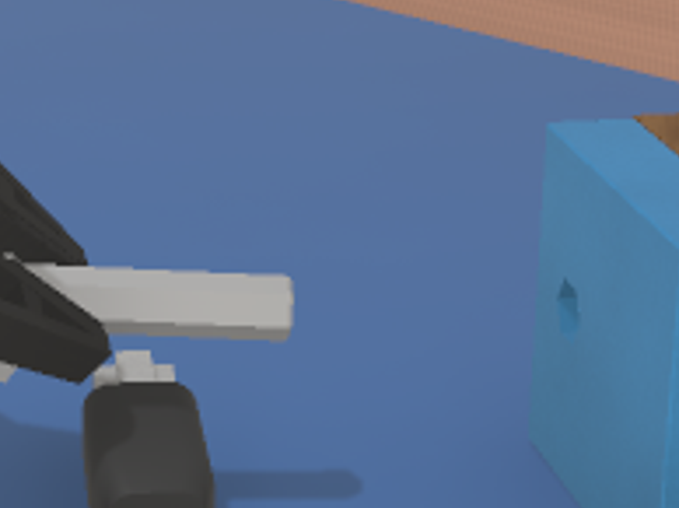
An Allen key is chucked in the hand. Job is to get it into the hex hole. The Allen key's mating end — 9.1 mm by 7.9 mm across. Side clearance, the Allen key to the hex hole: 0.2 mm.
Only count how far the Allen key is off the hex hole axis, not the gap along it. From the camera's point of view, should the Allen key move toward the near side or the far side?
Toward the near side.
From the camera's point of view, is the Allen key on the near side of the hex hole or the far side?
The far side.
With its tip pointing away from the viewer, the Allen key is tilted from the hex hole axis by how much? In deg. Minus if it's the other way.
-7
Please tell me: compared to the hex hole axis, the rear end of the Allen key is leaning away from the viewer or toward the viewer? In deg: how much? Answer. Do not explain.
away, 7°
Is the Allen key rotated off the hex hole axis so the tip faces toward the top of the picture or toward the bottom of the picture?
down
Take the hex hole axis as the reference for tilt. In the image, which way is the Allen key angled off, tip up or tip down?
Tip down
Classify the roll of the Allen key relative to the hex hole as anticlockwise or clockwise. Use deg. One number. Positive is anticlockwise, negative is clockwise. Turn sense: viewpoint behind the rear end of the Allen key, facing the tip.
-14
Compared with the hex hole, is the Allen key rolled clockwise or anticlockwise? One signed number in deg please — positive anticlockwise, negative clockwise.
-14
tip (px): (290, 308)
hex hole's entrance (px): (568, 311)
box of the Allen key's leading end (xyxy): [287, 282, 293, 335]
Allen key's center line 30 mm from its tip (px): (73, 299)
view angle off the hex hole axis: 71°
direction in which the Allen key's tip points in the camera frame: [0.99, 0.05, 0.09]
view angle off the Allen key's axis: 85°
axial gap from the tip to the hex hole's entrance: 39 mm
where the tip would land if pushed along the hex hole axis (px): (557, 291)
